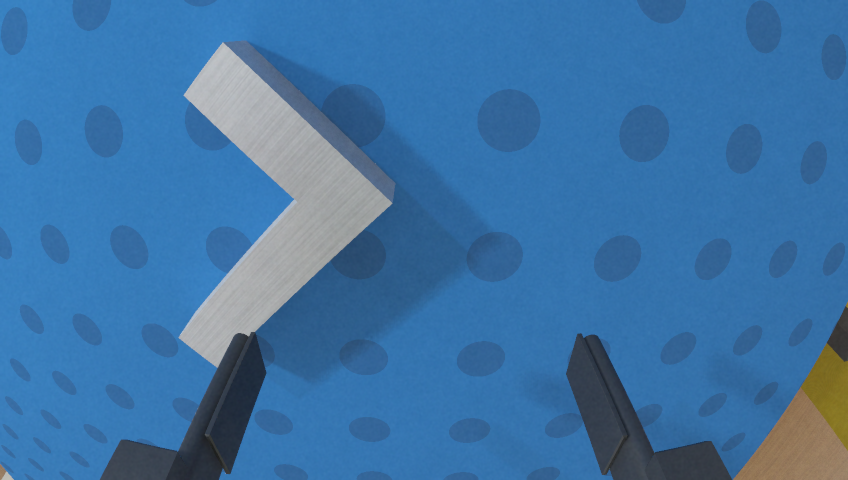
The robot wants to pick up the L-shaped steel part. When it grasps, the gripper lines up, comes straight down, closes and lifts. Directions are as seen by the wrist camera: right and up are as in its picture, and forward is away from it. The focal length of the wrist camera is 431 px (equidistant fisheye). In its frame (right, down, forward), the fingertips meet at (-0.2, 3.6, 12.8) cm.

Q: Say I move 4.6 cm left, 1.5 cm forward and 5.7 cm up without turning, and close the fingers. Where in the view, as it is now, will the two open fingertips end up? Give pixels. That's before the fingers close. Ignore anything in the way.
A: (166, 185) and (427, 179)

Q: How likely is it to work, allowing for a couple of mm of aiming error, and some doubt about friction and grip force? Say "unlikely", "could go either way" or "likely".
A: likely

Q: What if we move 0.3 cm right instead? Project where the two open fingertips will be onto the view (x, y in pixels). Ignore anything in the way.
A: (270, 353) and (580, 353)

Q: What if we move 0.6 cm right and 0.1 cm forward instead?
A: (281, 352) and (587, 351)

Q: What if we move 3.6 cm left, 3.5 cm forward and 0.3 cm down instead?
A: (214, 332) and (453, 340)
